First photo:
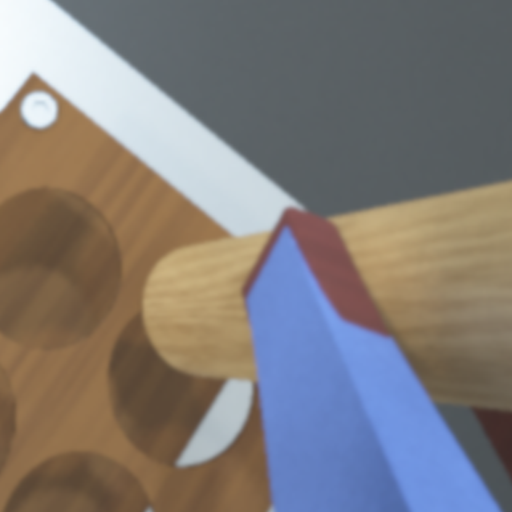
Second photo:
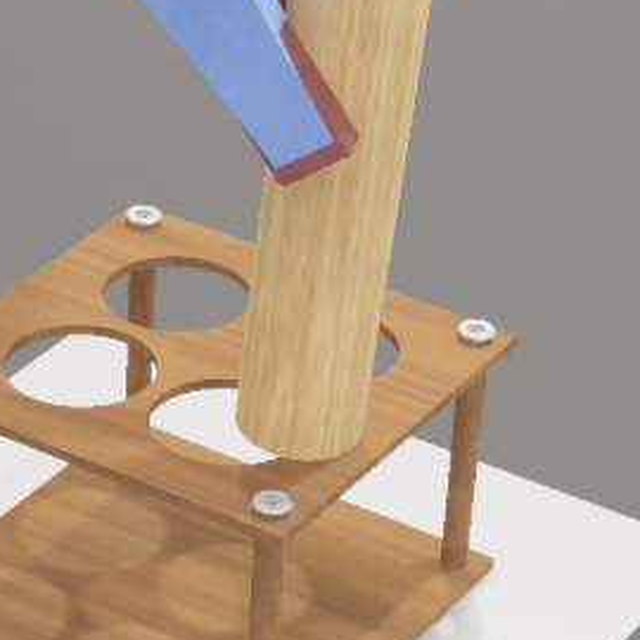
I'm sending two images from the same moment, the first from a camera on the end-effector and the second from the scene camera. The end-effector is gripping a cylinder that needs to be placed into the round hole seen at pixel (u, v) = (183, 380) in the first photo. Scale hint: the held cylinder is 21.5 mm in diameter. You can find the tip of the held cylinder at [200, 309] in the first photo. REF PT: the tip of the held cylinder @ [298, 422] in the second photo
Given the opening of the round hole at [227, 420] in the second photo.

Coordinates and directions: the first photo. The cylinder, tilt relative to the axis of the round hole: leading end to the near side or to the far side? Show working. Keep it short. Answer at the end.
If it were straight, the cylinder would be seen about 19° from end-on
It's seen about 23° from end-on
Its tail end leans 23 - 19 = 4° to the far side, so its leading end points to the near side
So: near side
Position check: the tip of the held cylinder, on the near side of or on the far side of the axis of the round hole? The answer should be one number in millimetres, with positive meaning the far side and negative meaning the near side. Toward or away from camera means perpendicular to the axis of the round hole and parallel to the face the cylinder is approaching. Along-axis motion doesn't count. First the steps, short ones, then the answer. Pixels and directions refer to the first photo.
The first photo: leading end at [200, 309], round hole at [183, 380]
The second photo: leading end at [298, 422], round hole at [227, 420]
Let g be the gap along the axis, d the offset away from the first photo's camera, and s the offset downward in the first photo
s ≈ -12.1 mm
In the first photo it looks 0.0 mm out along the axis: 0.33 g + 0.94 d + 0.09 s = 0.0
In the second photo it looks 0.4 mm out along the axis: 0.84 g - 0.53 d + 0.05 s = 0.4
Solving: g = 1.6 mm, d = 0.6 mm
So: 0.6
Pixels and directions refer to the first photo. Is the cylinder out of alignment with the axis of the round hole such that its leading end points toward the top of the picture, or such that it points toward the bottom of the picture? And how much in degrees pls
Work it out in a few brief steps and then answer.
Leading end at [200, 309]
50 mm back along its center line: [353, 302]
If it were straight, that would be at [331, 324]
The difference has a component of 27.1 px toward the top of the picture
At about 8.15 px/mm, that's 27.1 / 8.15 = 3.3 mm
Its tail end leans asin(3.3 / 50) = 4° that way, so its leading end points toward the bottom of the picture
So: 4° down
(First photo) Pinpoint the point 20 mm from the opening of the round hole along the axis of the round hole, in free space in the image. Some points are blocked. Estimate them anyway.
[224, 394]
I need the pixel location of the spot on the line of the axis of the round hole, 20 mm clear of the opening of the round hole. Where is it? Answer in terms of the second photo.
[232, 319]
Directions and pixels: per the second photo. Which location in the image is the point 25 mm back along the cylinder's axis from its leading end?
[316, 299]
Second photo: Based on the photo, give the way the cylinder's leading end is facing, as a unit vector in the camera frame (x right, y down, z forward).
[-0.04, 0.80, 0.60]
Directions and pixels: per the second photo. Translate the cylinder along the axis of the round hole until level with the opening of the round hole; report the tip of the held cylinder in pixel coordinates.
[298, 429]
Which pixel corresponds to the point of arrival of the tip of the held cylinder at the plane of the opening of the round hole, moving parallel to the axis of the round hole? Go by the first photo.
[197, 309]
